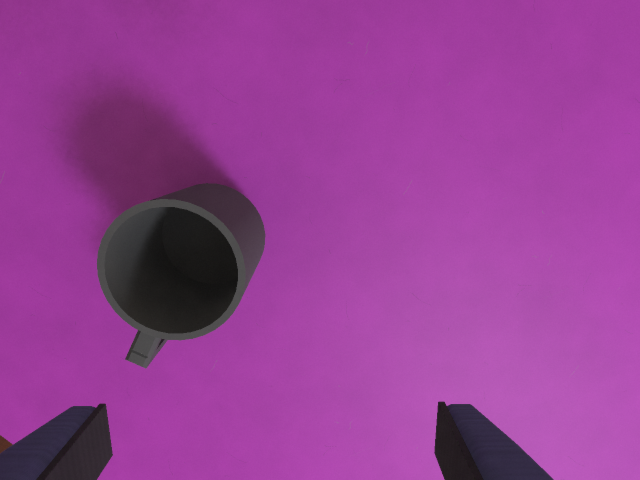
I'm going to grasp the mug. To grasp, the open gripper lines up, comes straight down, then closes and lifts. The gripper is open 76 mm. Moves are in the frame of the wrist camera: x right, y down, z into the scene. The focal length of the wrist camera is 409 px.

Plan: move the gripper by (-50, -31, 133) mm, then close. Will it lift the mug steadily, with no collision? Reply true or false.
false

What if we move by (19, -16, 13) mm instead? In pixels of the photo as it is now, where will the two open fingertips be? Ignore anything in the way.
(207, 346) and (493, 345)

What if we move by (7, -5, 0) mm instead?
(140, 409) and (465, 407)

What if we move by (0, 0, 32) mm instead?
(163, 381) and (407, 380)

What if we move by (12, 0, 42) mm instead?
(209, 371) and (435, 369)
